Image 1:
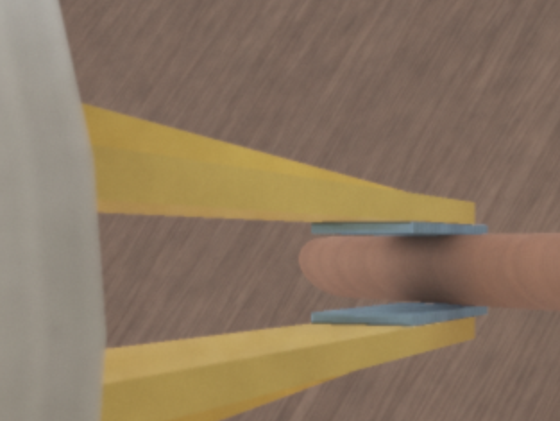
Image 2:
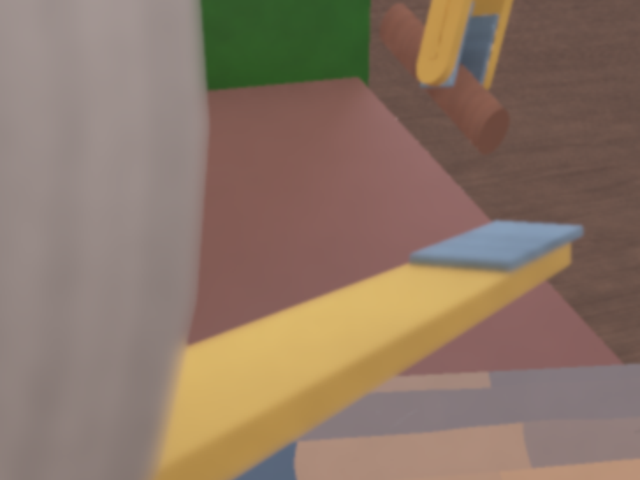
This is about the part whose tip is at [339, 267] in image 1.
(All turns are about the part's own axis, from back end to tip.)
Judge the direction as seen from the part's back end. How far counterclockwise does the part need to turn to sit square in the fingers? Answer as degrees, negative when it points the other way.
+17
